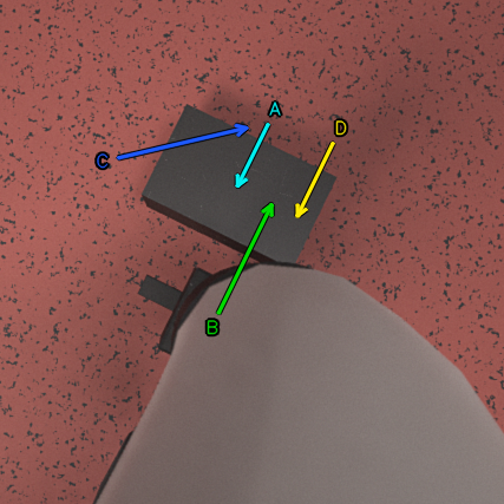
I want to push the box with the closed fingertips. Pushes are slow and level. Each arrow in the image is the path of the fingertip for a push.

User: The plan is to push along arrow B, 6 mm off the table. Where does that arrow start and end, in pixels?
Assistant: From (218, 312) to (271, 204)

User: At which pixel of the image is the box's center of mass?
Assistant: (233, 193)

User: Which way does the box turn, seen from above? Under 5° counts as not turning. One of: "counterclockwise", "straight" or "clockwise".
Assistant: counterclockwise
